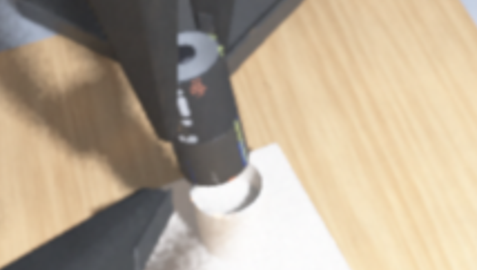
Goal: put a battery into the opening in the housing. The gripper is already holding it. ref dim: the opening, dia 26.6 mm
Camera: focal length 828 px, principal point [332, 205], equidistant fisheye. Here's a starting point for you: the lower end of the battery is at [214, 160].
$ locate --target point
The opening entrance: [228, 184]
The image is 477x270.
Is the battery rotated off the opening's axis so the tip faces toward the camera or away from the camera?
Toward

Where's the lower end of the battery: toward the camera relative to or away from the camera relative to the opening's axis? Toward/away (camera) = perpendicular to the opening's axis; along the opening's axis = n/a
Toward

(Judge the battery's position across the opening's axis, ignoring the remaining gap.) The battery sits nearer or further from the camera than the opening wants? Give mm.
Nearer, 2 mm.

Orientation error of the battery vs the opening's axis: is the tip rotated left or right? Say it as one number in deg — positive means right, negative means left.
5

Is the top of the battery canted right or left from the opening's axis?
Left

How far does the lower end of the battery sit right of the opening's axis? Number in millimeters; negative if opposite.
-3

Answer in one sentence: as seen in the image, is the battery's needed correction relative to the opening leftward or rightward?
Its needed correction is rightward.

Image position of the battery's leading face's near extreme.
[219, 187]

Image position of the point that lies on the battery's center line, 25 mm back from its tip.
[199, 111]

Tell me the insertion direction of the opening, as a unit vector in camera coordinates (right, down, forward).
[0.00, 0.57, 0.82]

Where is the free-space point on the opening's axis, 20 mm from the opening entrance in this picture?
[222, 152]

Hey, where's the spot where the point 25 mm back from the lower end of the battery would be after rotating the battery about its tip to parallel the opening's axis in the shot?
[206, 115]

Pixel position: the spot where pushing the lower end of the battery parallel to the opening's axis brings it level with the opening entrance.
[220, 191]
